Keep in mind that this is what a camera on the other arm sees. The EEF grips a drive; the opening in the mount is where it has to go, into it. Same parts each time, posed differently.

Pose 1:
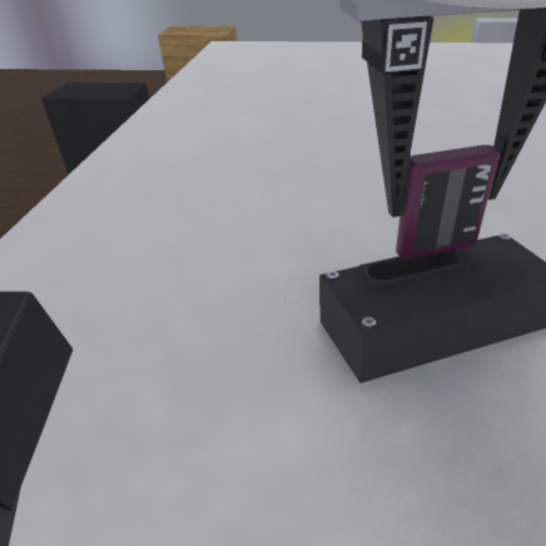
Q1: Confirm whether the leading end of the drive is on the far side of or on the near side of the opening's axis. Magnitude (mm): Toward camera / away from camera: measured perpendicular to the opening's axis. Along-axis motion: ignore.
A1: far side, 15.4 mm
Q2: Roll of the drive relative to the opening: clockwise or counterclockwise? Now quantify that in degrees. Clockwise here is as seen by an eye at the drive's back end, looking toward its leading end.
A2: clockwise, 3°
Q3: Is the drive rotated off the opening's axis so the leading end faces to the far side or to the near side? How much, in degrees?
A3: far side, 4°
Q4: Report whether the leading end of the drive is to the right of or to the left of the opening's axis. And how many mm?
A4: right, 10.6 mm
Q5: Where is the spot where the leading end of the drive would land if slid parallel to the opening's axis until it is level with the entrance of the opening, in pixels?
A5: [435, 251]
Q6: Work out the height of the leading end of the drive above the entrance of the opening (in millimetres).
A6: 2.2 mm

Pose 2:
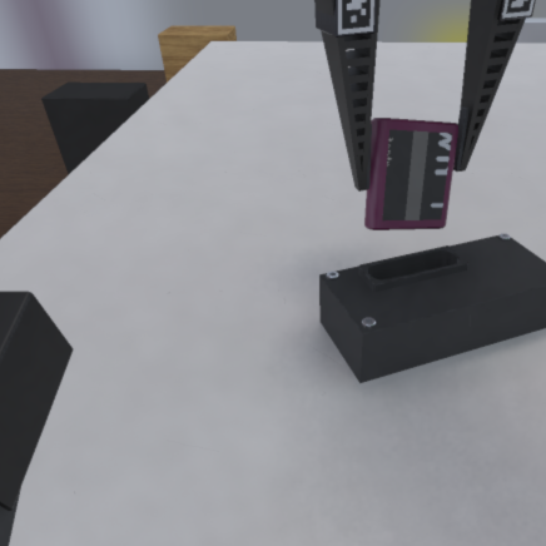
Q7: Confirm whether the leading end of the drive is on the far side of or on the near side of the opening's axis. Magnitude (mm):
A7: far side, 13.3 mm
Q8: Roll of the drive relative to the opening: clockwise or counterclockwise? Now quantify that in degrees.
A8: 0°
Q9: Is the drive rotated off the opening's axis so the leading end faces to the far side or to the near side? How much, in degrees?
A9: near side, 19°
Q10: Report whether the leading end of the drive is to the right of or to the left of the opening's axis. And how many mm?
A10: left, 6.7 mm
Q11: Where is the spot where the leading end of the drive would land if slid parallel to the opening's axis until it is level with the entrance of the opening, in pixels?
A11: [403, 250]
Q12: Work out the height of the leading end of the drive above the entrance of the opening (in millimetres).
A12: 13.3 mm

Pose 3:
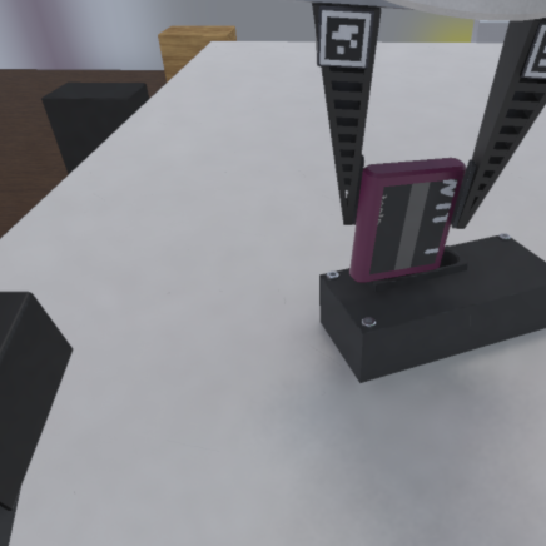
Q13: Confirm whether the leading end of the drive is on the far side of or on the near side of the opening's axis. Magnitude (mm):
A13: near side, 23.3 mm
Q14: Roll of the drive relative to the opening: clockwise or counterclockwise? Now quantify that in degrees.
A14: counterclockwise, 1°
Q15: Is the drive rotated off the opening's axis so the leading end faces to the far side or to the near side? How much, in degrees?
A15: far side, 1°
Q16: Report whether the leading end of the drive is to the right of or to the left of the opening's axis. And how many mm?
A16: left, 9.1 mm
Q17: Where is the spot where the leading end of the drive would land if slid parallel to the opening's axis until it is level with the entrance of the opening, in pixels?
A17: [393, 286]
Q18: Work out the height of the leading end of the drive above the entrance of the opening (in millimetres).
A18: 8.8 mm

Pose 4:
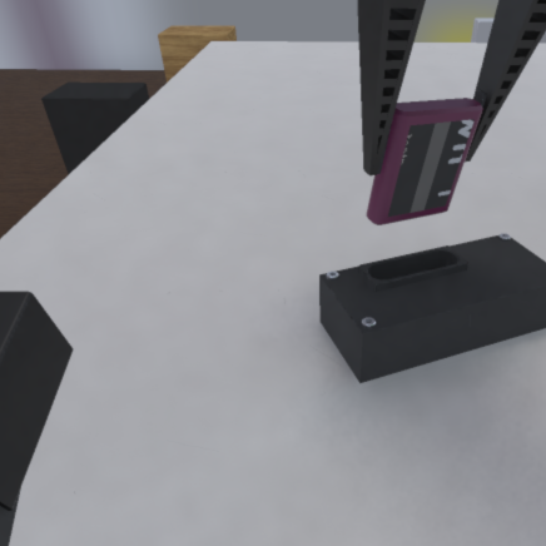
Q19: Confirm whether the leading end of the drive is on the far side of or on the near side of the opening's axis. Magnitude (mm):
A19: far side, 1.4 mm
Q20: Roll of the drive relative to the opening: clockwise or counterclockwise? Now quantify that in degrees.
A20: counterclockwise, 8°
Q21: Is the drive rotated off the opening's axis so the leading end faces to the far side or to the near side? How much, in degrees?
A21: far side, 3°
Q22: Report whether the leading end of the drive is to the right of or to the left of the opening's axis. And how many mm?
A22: left, 6.2 mm
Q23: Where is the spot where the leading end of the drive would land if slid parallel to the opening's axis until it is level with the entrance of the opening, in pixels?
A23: [402, 261]
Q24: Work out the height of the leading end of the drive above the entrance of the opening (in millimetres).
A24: 26.9 mm
